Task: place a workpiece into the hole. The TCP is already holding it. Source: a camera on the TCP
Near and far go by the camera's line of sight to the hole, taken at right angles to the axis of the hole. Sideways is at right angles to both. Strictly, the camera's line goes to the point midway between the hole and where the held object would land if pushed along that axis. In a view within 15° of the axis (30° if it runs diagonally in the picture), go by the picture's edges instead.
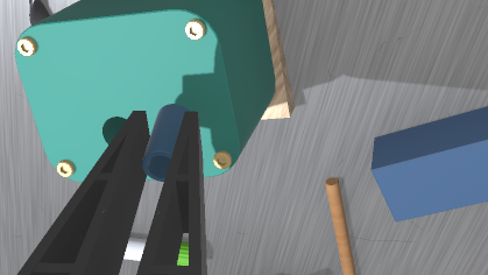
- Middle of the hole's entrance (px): (120, 134)
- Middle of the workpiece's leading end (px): (175, 119)
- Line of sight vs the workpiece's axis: 36°
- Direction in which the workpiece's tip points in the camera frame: [0.03, -0.61, 0.79]

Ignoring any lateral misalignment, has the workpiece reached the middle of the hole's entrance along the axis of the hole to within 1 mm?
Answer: No
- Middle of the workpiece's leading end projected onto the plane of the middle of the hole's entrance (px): (182, 111)
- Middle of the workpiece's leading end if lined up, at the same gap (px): (112, 142)

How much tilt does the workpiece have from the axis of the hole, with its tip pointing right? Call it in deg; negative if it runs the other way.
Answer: -14

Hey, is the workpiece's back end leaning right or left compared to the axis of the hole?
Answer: Right

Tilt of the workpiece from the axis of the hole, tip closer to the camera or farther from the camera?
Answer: Closer

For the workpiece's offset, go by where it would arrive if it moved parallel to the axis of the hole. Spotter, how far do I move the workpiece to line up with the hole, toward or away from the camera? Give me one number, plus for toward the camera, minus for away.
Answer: -18.6 mm

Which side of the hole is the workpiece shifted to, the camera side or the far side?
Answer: The camera side, 18.6 mm.
